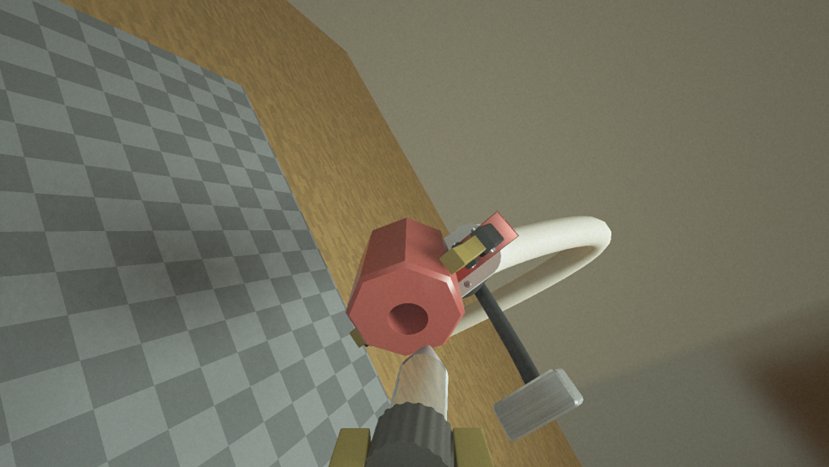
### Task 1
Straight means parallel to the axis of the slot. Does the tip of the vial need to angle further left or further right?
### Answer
Further left

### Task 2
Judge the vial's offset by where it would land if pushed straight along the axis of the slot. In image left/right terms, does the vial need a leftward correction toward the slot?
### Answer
Yes

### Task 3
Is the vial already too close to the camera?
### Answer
No

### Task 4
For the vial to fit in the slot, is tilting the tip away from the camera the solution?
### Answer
No

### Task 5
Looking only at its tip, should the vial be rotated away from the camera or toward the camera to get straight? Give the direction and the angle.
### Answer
Toward the camera, 12.9°
